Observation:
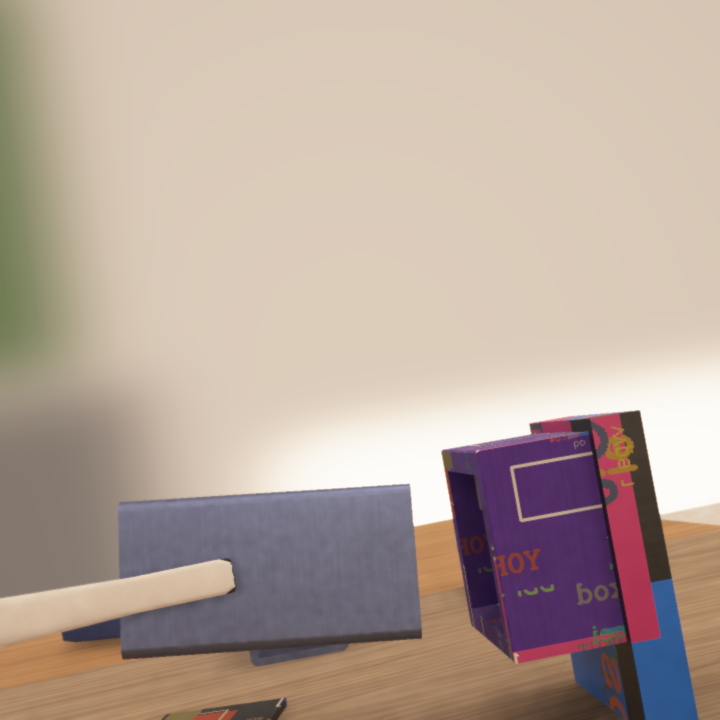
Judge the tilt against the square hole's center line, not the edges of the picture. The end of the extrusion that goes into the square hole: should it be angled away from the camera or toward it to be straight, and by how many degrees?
Away from the camera, 3°

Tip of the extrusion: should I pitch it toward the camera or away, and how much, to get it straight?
Away, 3°

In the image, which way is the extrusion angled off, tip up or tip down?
Tip down

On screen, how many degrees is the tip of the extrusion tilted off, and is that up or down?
7°, down

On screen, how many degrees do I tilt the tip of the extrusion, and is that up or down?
7°, up
